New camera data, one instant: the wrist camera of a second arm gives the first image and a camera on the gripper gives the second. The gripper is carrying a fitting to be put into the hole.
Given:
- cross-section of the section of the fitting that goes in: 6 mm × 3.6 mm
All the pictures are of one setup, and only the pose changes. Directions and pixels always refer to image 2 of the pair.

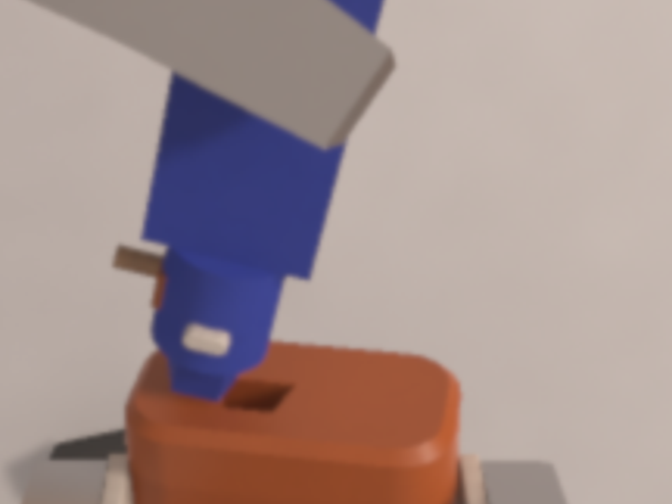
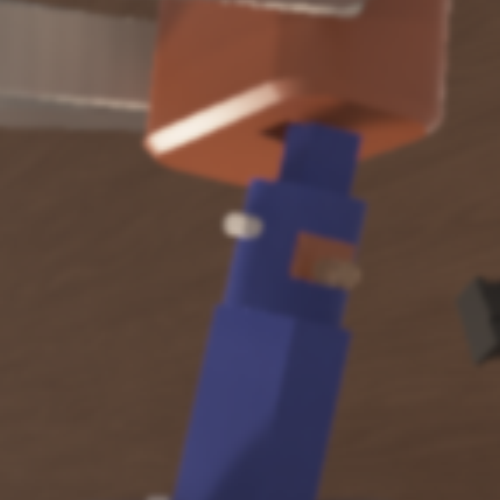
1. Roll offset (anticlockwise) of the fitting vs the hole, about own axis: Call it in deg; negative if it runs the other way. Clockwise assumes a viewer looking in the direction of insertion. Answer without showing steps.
3
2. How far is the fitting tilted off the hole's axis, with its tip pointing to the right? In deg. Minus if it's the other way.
8

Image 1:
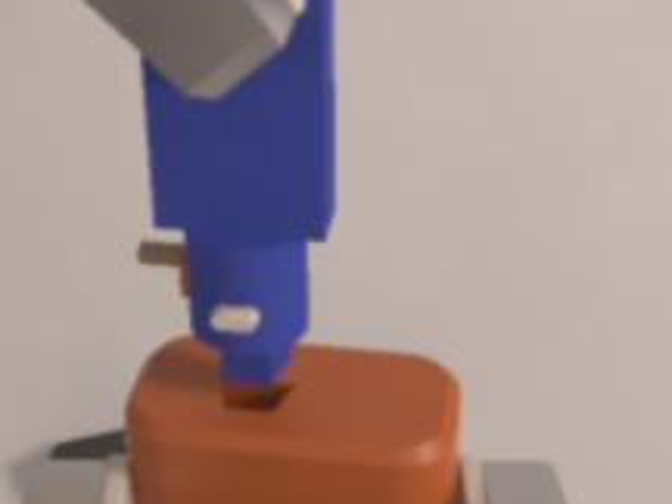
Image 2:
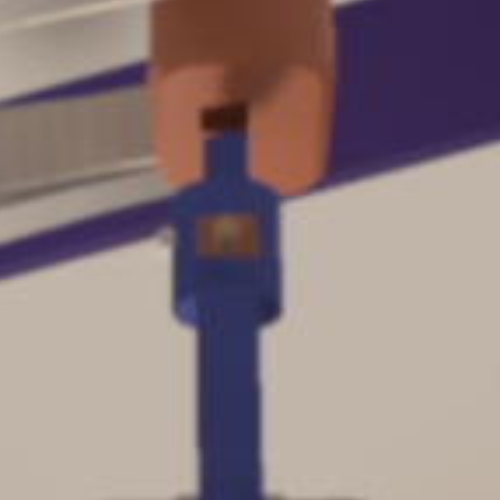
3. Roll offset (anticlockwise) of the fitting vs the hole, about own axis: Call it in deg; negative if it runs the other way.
0
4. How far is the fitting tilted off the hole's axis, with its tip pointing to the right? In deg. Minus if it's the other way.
0

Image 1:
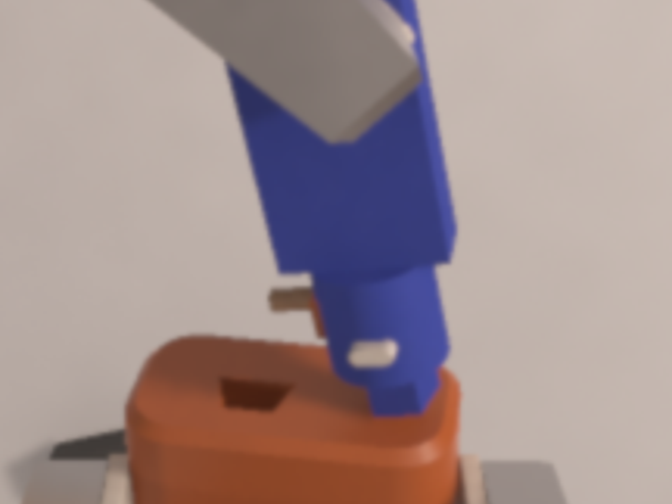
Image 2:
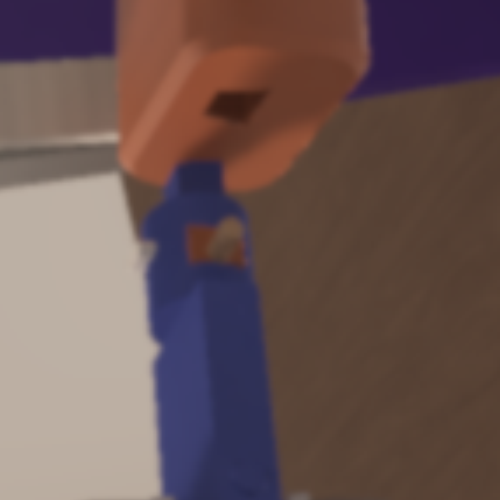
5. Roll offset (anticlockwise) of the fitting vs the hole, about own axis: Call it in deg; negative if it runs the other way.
-1
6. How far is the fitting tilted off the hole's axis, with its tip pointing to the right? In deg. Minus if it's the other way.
-3
